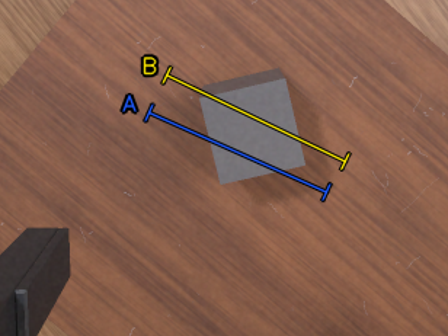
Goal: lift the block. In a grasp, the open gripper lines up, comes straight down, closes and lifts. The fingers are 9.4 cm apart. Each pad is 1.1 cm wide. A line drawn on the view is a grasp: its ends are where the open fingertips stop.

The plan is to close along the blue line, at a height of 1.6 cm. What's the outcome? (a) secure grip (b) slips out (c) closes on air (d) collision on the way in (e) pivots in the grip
b
